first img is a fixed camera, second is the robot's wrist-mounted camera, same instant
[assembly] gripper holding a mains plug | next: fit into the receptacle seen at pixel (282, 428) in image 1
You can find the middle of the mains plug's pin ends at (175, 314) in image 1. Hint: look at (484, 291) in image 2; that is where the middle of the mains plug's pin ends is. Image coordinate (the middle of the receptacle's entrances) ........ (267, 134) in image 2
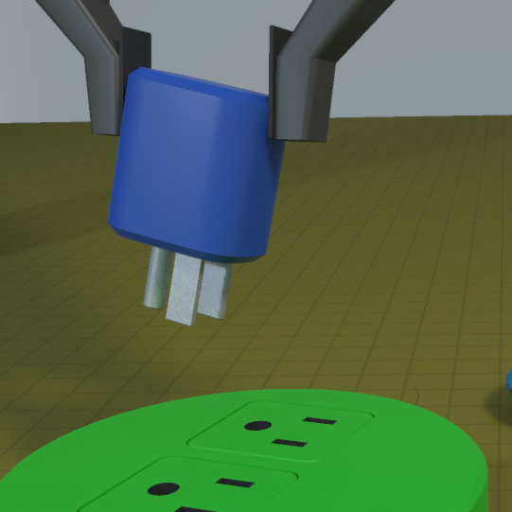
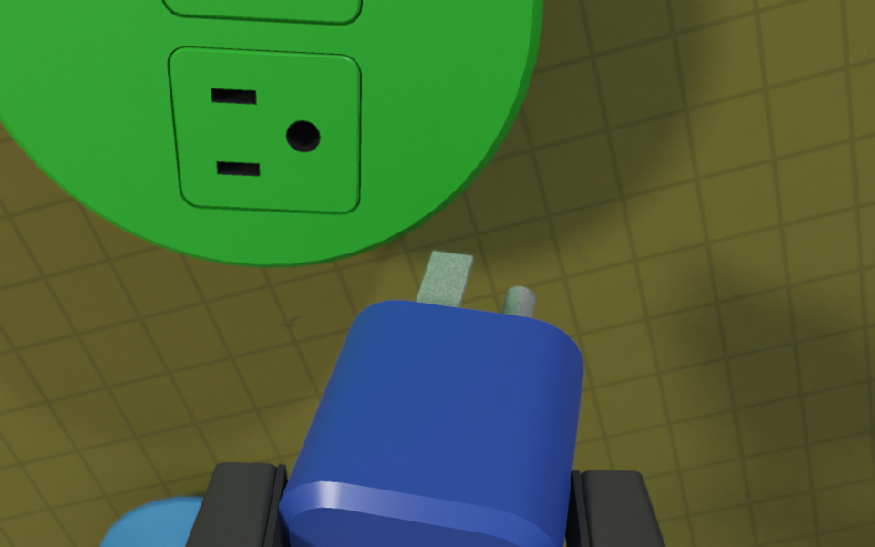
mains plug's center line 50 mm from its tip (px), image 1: (211, 92)
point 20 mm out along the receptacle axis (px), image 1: (275, 335)
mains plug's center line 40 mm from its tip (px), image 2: (433, 490)
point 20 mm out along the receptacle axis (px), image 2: (246, 186)
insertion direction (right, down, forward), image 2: [0.00, -0.51, 0.86]
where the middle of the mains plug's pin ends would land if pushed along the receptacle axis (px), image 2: (480, 240)
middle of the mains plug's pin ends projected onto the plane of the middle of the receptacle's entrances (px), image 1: (183, 384)
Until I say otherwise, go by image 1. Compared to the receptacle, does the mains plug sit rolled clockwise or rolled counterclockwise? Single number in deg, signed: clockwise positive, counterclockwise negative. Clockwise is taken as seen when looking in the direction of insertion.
-1.7
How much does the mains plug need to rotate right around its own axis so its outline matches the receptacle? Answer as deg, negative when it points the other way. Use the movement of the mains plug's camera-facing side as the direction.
-1.7
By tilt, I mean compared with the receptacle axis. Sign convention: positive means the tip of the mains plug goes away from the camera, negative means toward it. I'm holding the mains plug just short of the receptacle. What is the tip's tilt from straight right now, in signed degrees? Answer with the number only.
-1.7
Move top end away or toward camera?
toward
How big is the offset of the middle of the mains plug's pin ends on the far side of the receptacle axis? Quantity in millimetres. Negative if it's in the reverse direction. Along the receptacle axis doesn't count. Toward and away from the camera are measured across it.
35
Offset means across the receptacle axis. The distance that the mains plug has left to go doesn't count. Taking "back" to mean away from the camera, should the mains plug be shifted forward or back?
forward
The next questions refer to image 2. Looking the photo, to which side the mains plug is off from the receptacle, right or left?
Right
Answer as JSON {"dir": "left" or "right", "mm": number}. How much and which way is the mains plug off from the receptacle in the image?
{"dir": "right", "mm": 38}
